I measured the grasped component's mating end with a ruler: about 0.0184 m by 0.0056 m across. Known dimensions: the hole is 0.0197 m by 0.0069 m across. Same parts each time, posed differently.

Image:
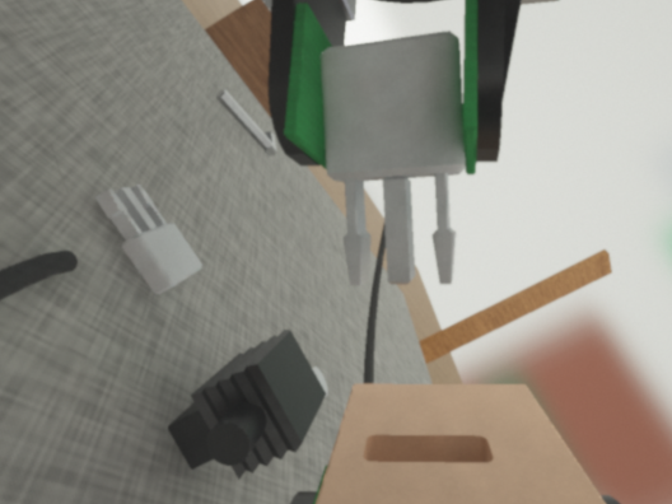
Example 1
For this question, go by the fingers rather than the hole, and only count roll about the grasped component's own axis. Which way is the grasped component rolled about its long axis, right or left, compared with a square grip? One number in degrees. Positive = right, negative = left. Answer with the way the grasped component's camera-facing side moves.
0
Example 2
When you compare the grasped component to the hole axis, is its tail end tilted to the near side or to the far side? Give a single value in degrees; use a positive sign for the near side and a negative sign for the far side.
0
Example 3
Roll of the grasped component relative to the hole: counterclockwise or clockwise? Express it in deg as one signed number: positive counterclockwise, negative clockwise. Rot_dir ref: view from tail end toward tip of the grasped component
-10
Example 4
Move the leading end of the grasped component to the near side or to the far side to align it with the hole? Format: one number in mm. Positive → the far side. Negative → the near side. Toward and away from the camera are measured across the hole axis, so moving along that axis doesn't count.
-4.5

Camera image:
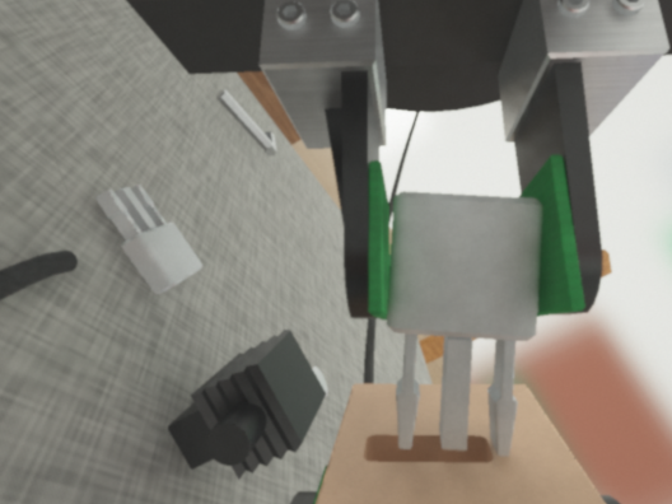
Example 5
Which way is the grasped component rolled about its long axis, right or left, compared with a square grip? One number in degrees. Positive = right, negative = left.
0
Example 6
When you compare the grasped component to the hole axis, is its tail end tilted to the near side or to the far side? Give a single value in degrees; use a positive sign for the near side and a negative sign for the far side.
-2
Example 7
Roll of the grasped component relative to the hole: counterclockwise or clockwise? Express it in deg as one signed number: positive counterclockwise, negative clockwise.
0

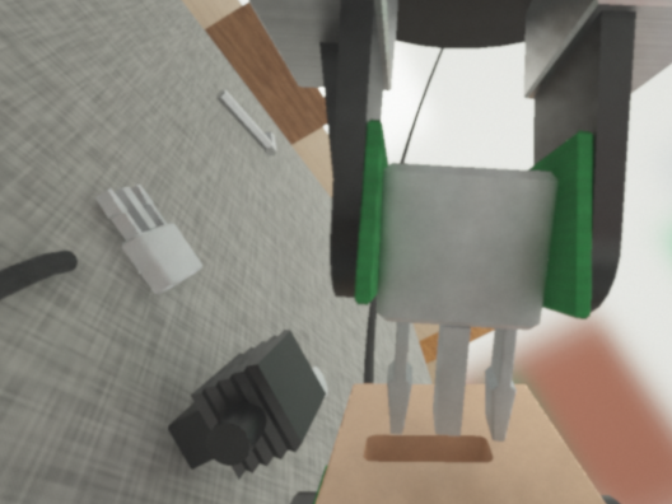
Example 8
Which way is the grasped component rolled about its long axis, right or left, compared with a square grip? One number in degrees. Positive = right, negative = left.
0
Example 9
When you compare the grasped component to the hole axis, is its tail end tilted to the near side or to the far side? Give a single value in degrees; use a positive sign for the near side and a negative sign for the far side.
7
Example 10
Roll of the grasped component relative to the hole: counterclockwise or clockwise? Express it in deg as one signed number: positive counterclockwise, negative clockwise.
0
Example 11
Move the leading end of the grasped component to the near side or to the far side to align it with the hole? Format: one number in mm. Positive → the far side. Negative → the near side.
2.1

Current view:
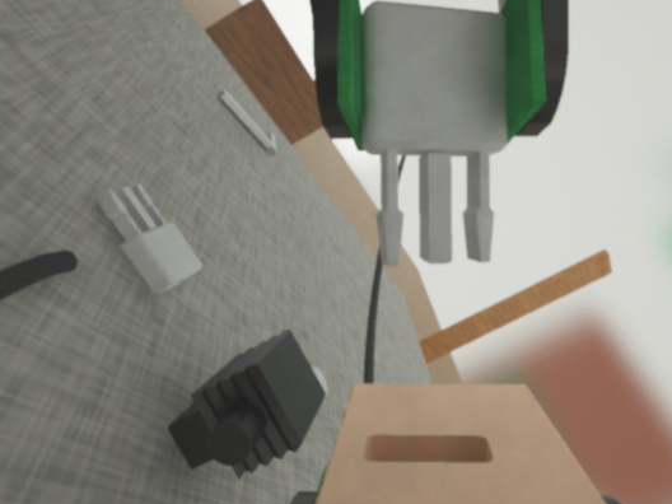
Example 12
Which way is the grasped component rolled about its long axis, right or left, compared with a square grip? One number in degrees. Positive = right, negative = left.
13
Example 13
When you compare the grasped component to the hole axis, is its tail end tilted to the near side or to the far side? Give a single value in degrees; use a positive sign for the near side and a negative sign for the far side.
0
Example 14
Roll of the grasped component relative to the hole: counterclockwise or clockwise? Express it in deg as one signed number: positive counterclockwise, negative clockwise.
14
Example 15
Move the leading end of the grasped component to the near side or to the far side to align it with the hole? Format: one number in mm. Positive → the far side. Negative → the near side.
-2.3

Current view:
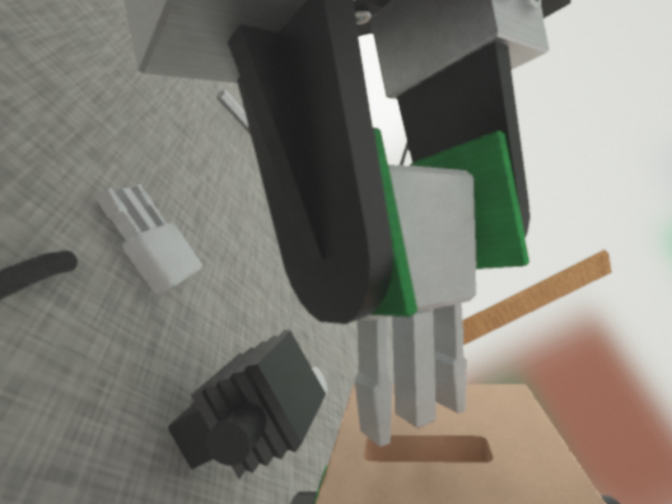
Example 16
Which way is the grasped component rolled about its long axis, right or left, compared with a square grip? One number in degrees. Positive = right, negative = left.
-7
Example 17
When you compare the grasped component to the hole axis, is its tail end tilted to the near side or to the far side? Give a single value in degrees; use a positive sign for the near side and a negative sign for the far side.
-3
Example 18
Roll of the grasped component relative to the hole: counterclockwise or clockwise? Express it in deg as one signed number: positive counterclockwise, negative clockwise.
38
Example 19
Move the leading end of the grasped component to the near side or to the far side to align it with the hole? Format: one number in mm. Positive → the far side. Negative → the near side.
1.3

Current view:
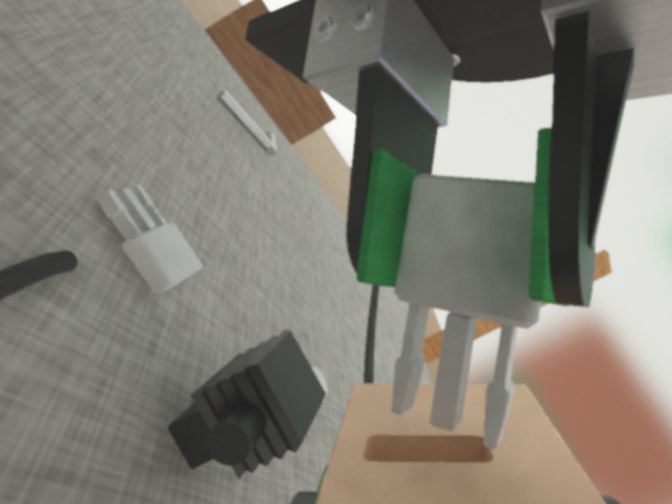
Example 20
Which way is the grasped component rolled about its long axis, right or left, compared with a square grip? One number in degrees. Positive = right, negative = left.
8
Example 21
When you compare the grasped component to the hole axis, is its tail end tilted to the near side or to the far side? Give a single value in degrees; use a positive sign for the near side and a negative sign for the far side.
-7
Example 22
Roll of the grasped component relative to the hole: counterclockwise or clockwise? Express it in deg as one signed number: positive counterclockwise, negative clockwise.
-23
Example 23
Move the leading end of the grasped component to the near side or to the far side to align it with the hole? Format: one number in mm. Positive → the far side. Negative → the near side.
0.2

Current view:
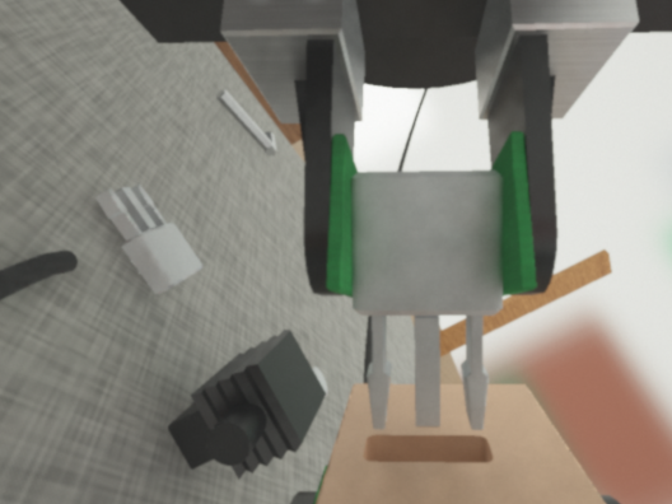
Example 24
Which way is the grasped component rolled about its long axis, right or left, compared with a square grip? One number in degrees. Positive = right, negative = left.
0
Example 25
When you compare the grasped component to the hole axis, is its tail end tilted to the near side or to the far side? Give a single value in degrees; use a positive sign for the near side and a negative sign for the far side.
0
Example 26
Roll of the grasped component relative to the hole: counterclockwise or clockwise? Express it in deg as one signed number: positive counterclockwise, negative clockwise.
0
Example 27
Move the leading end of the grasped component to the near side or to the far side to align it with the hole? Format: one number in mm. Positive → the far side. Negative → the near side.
0.0

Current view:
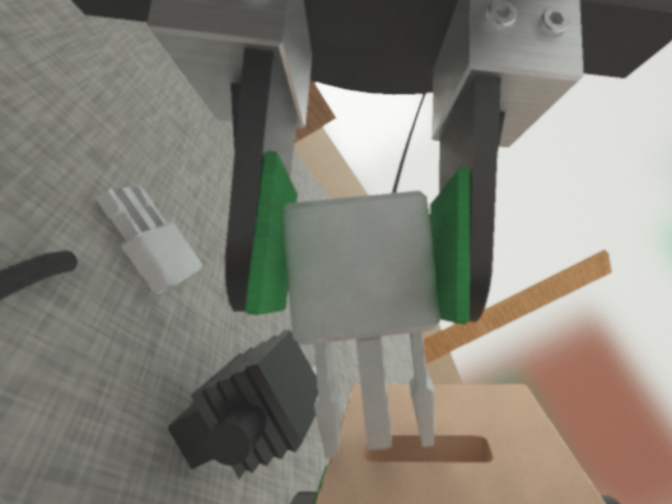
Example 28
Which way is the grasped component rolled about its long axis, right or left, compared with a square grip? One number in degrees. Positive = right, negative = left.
-5
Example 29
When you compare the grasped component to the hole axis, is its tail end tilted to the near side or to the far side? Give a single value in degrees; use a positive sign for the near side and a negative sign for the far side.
-2
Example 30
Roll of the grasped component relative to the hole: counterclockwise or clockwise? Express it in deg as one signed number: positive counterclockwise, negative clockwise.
3
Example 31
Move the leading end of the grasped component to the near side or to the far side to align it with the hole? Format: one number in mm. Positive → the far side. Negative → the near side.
-0.1
